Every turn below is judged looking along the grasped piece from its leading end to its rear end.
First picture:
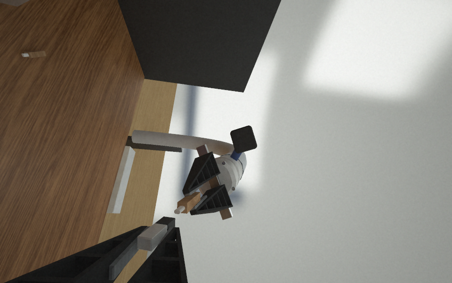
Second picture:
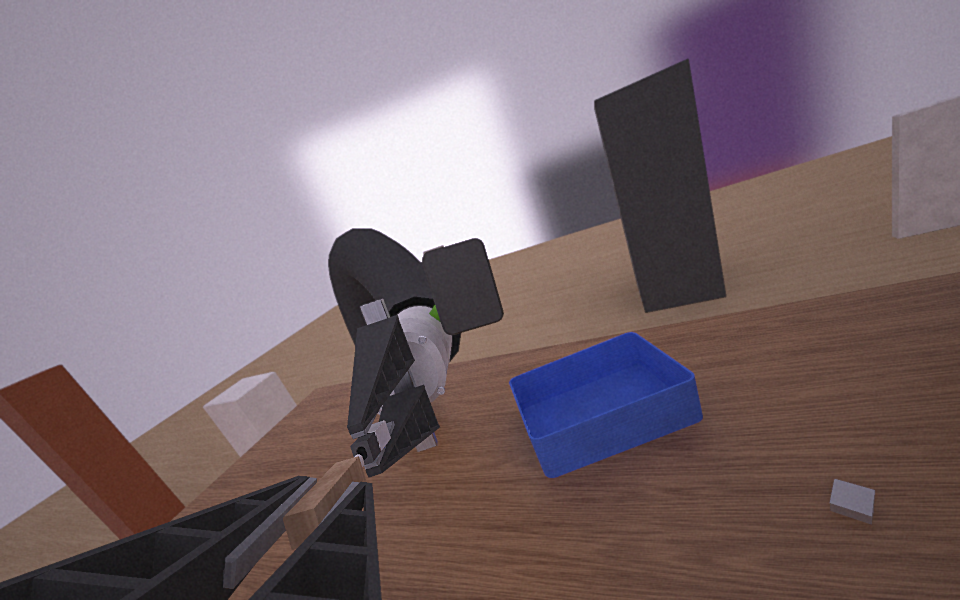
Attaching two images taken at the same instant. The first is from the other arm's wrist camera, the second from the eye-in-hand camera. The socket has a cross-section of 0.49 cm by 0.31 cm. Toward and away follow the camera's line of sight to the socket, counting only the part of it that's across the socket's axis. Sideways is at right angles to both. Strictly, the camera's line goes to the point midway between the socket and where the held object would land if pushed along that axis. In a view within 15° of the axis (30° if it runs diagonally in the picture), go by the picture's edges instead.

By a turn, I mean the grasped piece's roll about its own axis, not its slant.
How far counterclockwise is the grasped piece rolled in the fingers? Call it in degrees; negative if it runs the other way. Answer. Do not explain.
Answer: -22
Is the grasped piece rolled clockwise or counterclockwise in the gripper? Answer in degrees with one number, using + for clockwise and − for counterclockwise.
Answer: 22
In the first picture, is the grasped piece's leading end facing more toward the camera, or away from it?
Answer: toward
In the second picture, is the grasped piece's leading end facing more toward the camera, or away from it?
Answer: away
